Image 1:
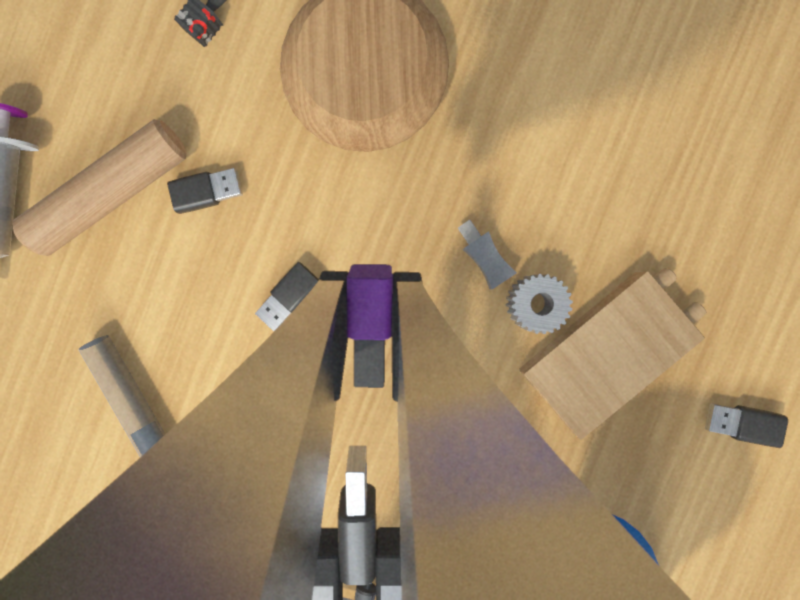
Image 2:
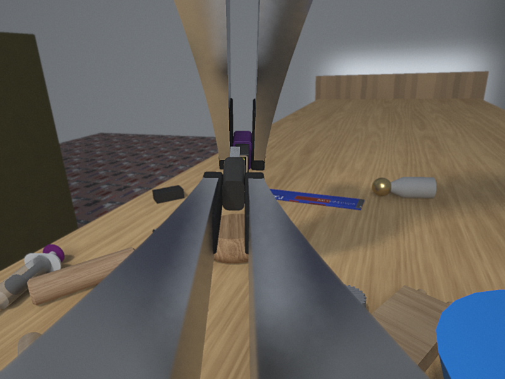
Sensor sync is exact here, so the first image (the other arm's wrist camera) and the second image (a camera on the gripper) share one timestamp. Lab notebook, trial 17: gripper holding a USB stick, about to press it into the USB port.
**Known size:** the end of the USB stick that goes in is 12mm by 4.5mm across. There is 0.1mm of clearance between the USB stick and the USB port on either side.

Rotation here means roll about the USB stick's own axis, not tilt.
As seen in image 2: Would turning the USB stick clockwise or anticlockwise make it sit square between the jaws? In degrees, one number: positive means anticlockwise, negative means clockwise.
0
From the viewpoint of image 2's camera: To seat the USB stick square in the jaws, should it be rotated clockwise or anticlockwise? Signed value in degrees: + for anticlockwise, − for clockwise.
0
